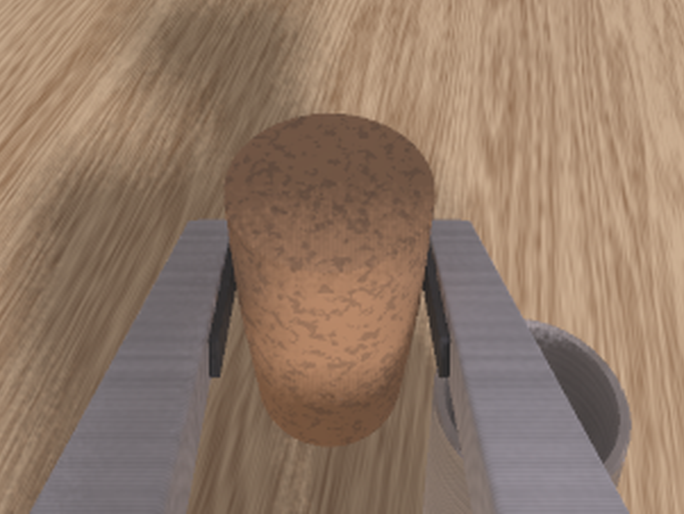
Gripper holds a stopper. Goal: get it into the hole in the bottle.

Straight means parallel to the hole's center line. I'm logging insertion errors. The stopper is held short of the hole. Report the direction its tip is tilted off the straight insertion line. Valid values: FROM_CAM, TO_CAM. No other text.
FROM_CAM
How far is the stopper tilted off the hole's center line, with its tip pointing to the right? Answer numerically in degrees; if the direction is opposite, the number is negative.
-0.8
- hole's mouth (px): (530, 397)
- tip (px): (329, 375)
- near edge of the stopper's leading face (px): (316, 445)
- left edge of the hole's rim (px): (444, 384)
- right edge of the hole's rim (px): (619, 411)
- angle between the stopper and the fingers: 70.3°
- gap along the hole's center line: 1.7 mm
